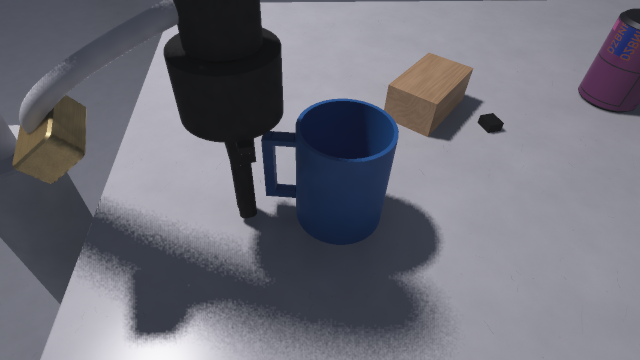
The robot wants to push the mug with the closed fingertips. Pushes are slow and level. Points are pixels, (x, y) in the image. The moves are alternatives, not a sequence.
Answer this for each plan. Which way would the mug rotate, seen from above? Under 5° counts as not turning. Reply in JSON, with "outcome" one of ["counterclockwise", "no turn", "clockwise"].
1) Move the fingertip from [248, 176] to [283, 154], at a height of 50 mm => {"outcome": "clockwise"}
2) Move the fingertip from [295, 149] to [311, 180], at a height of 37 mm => {"outcome": "counterclockwise"}
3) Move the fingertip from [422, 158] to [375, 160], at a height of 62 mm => {"outcome": "no turn"}
